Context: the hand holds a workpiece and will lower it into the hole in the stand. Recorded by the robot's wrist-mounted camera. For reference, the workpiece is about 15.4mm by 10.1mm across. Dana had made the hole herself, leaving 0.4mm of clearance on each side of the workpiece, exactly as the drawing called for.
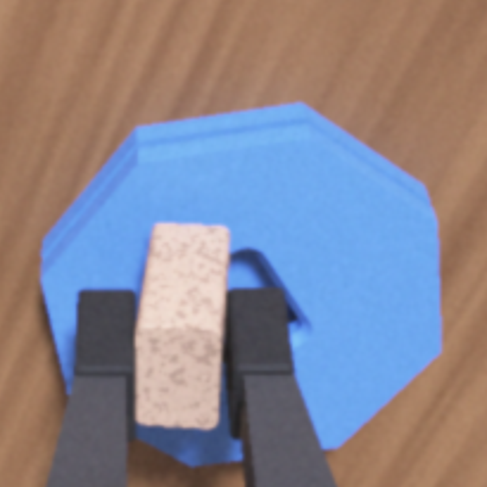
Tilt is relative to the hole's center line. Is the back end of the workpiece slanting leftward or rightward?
It slants leftward.
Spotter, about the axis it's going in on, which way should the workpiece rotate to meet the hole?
Counterclockwise
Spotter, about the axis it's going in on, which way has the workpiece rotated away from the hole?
Clockwise
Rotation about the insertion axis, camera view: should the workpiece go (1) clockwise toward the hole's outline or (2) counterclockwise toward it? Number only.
2
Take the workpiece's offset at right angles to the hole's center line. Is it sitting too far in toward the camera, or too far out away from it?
Too far in toward the camera
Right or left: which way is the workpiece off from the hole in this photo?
It's off to the left.
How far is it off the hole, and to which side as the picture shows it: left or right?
7 mm to the left
